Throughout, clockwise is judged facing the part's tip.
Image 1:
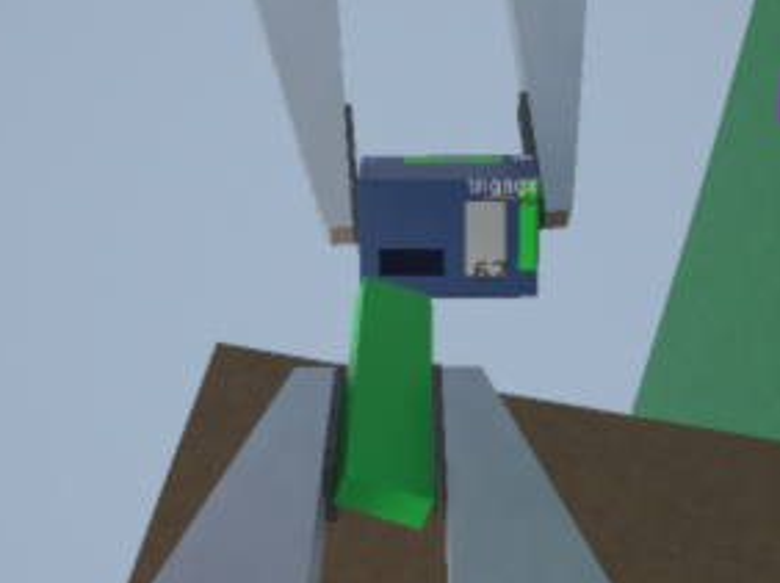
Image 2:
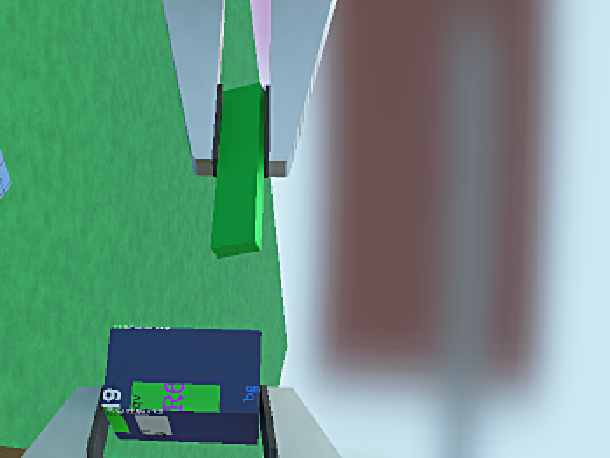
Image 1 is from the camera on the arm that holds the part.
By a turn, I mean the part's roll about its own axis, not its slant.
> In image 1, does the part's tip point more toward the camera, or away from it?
Away
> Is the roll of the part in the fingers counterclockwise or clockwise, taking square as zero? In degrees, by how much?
20° counterclockwise
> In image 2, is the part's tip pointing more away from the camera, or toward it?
Toward
